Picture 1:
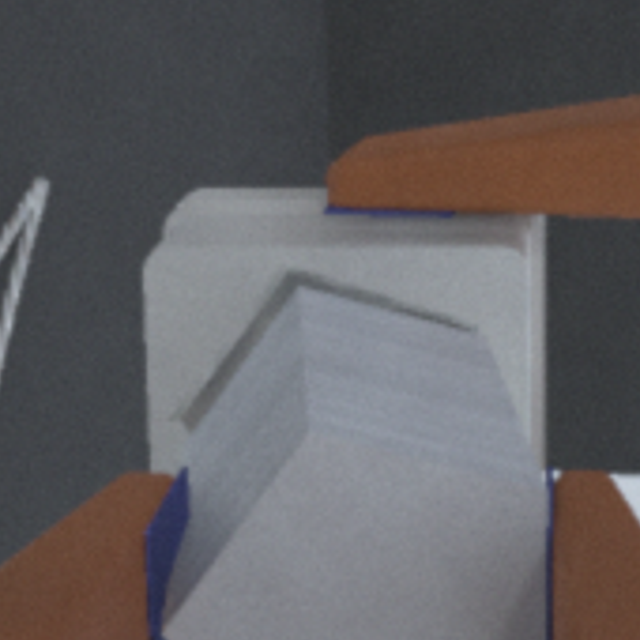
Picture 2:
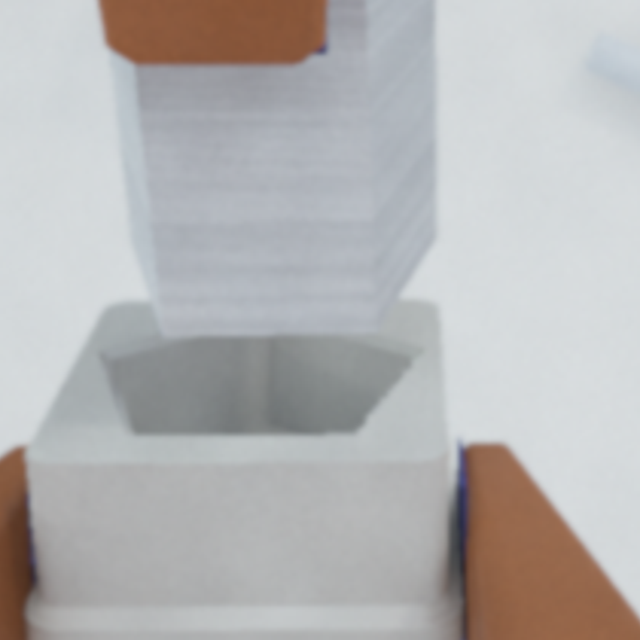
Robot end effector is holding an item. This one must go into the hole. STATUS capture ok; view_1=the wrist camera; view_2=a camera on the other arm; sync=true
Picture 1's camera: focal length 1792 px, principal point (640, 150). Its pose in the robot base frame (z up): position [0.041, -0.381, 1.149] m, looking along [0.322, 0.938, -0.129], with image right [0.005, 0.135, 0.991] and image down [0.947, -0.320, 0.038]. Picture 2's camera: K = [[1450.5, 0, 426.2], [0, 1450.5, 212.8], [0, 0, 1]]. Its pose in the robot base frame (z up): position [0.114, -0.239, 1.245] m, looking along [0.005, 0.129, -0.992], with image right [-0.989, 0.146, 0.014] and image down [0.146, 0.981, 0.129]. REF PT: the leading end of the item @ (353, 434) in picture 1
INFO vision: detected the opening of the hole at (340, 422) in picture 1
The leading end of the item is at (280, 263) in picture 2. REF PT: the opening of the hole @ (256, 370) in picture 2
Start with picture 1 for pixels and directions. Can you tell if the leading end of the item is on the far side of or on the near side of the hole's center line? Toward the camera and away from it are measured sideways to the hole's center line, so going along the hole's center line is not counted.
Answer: near side
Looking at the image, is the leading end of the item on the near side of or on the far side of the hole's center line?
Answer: near side
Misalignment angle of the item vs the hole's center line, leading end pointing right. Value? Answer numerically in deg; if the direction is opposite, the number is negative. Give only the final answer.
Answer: -9
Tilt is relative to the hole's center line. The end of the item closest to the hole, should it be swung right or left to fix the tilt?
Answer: It should be swung right.
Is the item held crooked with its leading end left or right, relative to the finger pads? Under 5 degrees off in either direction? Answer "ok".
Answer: left
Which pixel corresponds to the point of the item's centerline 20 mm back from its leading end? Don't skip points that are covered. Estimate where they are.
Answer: (363, 507)
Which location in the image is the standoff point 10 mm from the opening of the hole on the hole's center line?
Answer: (329, 452)
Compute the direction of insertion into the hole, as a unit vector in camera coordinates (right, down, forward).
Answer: [-0.05, -0.18, 0.98]
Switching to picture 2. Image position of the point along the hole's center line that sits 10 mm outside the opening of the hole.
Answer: (253, 285)
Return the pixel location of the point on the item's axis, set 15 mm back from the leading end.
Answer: (272, 132)
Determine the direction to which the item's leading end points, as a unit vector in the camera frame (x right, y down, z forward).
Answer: [0.01, 0.89, 0.45]
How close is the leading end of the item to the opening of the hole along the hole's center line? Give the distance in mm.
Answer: 13.5 mm
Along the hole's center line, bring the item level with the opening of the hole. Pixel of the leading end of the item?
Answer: (284, 382)
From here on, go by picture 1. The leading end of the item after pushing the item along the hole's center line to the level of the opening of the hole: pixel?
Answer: (366, 394)
